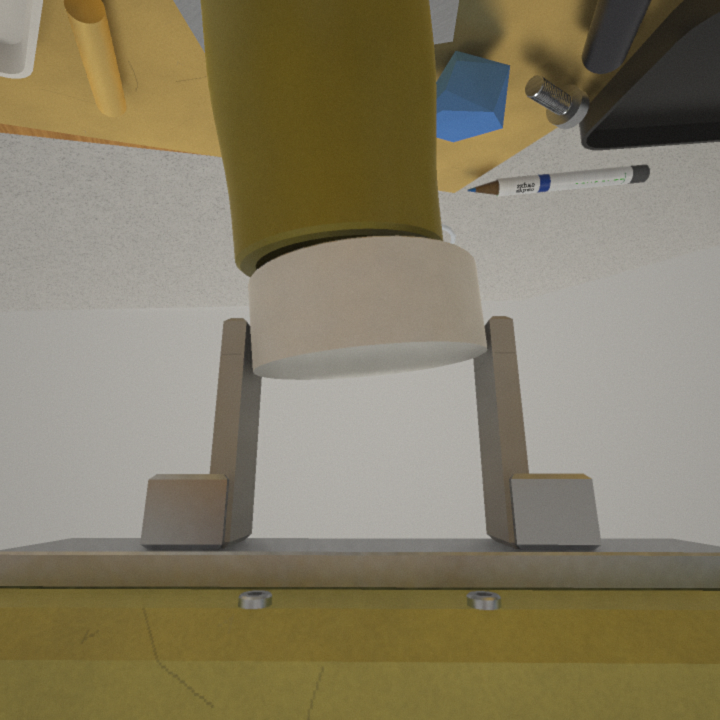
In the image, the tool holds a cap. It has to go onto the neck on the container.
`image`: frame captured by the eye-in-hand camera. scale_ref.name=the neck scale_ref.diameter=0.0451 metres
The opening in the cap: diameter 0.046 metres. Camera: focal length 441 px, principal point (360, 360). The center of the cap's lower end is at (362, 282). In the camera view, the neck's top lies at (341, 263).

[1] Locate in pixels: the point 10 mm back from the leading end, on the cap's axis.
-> (366, 325)
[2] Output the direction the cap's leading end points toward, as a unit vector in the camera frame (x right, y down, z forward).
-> [-0.09, -0.99, 0.14]
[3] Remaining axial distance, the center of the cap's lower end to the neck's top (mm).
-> 3.9 mm
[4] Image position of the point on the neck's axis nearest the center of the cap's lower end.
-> (342, 281)
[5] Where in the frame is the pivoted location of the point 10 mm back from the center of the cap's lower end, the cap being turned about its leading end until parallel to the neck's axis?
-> (366, 326)
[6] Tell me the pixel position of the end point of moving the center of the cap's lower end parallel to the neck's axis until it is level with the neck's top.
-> (360, 265)
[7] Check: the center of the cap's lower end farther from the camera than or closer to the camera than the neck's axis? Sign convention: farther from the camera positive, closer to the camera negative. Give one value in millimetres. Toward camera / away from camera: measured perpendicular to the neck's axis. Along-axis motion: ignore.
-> 3.2
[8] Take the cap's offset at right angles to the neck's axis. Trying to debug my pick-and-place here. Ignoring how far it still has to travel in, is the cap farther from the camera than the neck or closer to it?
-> Farther
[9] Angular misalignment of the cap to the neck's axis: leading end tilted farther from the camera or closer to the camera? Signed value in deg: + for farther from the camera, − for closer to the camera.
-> 5
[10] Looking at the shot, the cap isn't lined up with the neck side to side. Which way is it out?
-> Right
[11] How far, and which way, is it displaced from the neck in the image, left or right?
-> 4.3 mm right
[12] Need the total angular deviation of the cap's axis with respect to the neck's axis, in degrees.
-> 5
